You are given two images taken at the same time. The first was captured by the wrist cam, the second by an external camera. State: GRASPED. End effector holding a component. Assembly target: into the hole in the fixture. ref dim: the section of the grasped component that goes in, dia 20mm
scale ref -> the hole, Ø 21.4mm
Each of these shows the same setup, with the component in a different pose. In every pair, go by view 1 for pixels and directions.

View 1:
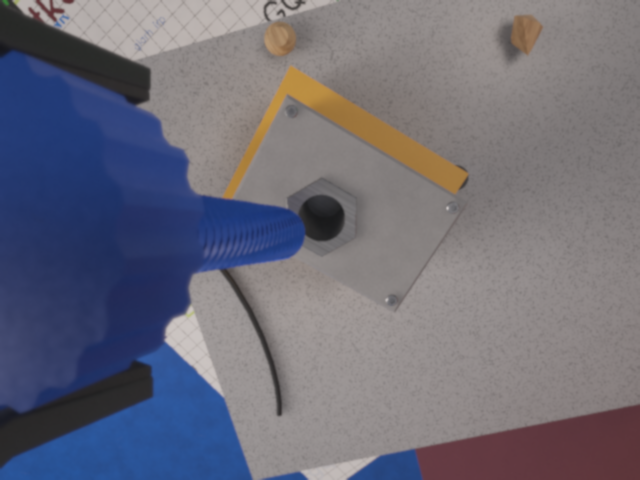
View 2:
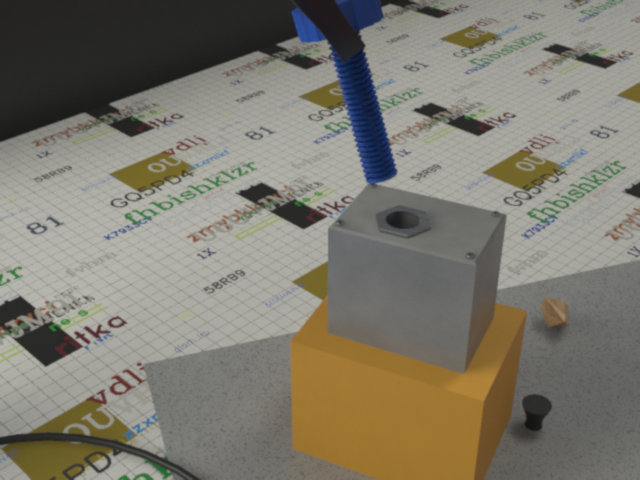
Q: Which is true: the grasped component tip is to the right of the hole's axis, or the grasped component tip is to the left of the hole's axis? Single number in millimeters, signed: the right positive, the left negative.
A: -14.1

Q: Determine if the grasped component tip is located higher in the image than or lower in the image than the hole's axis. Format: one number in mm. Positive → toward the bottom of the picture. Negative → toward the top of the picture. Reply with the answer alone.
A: +0.2

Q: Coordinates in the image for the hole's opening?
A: (321, 218)

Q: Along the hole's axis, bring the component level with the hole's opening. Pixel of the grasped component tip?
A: (290, 218)

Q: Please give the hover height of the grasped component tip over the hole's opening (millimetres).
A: 30.2

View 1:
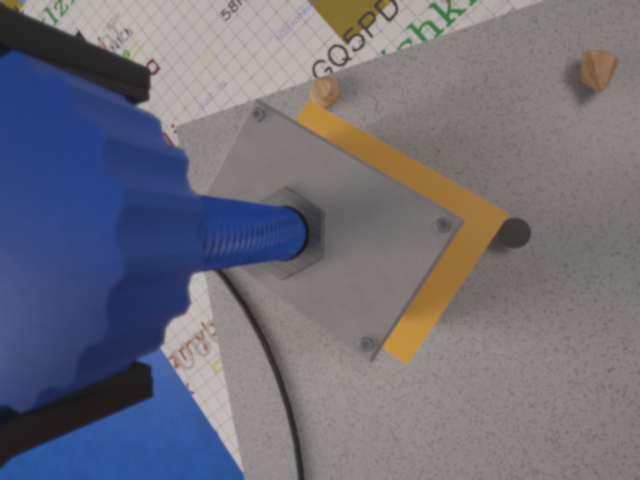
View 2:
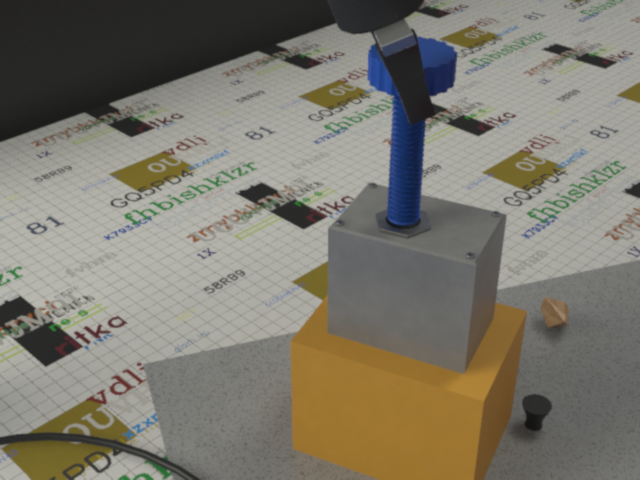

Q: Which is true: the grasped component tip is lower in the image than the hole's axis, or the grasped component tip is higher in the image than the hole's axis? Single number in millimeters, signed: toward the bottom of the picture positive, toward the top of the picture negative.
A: 0.0

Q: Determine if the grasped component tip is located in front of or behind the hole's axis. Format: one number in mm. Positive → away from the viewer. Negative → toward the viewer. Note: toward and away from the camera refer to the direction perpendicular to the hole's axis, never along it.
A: 0.0

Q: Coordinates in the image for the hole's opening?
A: (283, 233)

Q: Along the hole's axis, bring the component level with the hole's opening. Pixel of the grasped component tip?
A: (283, 233)

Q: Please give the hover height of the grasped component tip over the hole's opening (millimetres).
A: 1.6

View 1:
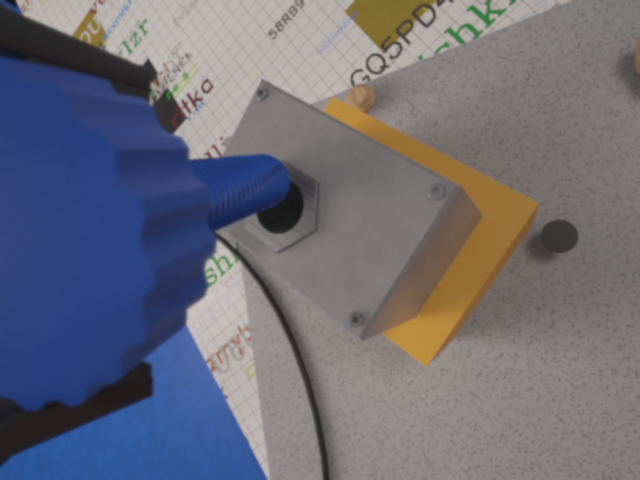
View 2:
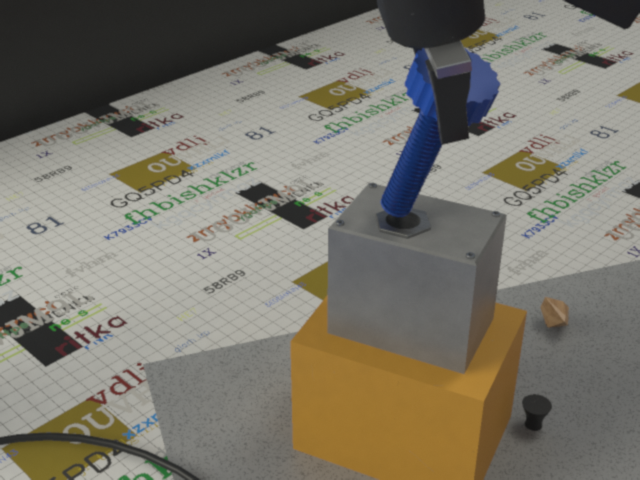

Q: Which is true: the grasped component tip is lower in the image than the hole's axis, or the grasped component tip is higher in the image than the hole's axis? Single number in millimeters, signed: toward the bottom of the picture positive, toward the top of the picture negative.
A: -7.6

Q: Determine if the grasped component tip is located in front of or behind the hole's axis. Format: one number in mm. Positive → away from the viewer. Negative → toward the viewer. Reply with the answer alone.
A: +5.9

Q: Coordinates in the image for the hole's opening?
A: (279, 206)

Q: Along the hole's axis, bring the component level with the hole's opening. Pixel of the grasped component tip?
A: (272, 183)

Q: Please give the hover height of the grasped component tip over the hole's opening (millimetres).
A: 4.8

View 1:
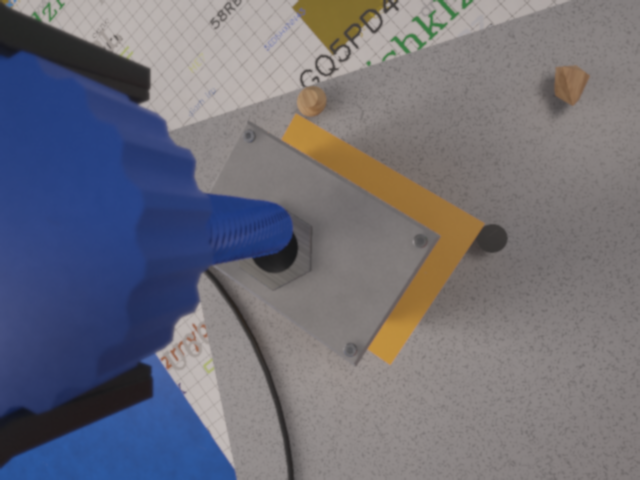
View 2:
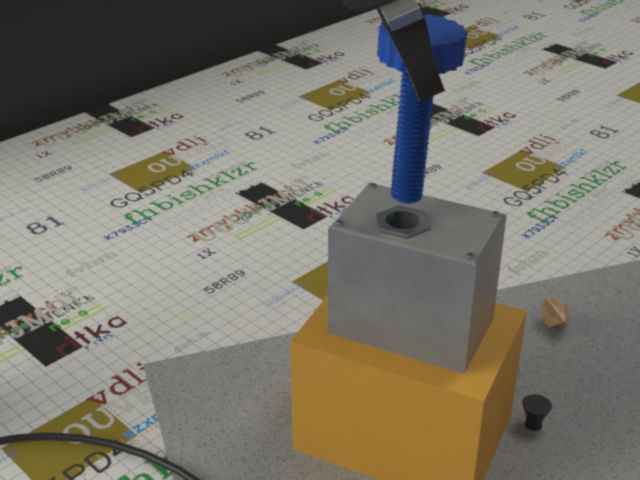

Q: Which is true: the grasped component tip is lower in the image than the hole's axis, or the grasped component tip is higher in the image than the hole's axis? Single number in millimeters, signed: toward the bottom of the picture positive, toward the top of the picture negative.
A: -7.8

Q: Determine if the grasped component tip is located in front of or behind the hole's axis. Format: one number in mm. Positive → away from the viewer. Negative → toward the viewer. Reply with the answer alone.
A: -3.4

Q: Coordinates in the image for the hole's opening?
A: (273, 247)

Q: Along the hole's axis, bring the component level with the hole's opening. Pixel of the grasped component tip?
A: (280, 227)

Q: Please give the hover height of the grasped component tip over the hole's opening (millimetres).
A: 11.8

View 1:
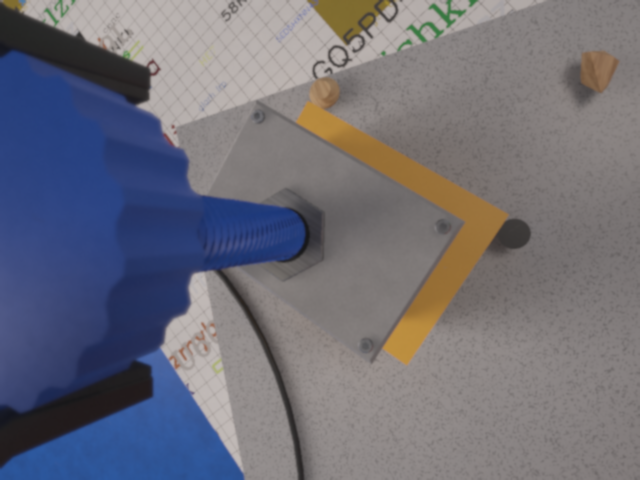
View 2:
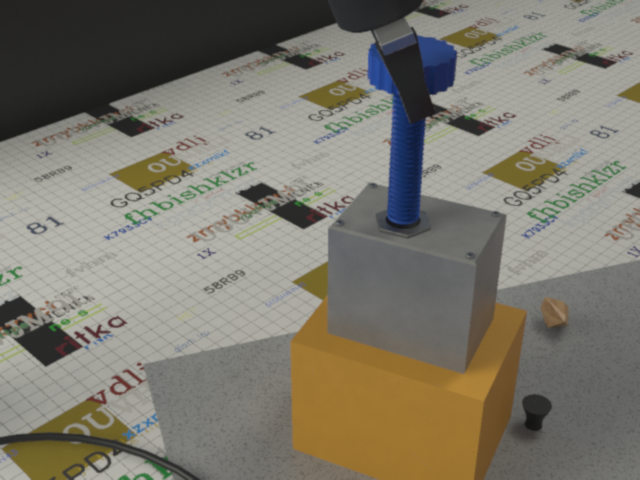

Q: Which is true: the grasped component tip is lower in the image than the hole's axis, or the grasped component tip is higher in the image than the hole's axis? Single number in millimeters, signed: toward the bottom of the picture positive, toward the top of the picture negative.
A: -0.5

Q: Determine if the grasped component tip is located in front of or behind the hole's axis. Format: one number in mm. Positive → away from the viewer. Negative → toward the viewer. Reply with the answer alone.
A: 0.0

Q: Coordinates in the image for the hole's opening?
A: (283, 234)

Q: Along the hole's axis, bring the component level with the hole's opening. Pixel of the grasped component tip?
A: (283, 233)

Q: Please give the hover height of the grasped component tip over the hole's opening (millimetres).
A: 2.1

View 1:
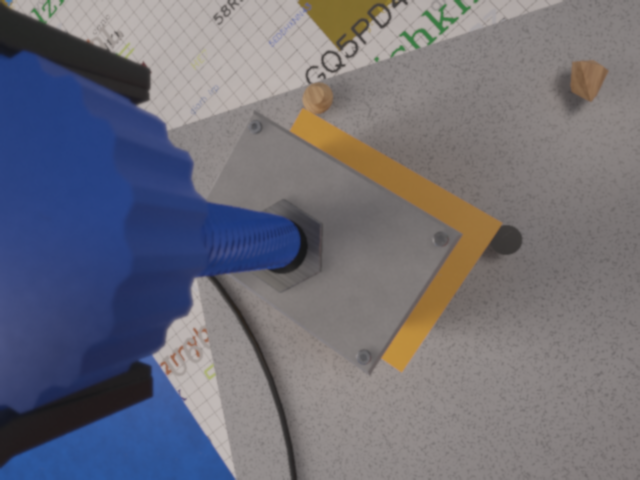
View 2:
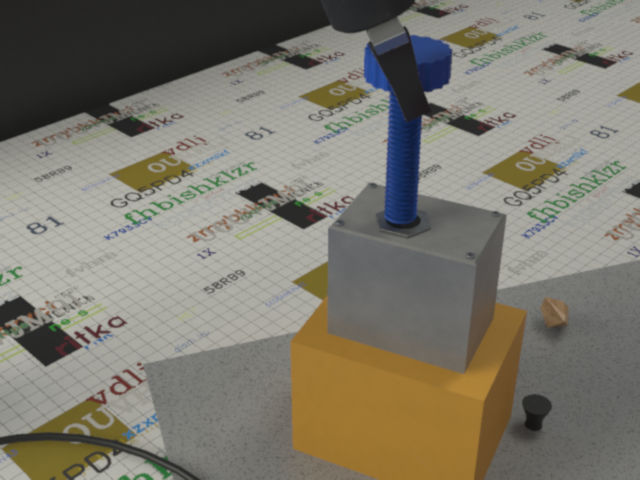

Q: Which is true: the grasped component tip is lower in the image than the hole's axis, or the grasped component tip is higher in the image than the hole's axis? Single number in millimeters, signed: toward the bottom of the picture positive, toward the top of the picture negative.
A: -1.9

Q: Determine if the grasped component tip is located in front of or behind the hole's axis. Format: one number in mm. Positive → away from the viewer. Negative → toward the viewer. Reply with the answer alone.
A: +1.2

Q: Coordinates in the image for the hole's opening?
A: (281, 246)

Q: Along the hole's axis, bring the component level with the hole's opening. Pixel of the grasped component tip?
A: (277, 241)

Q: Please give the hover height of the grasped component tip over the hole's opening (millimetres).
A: 1.4
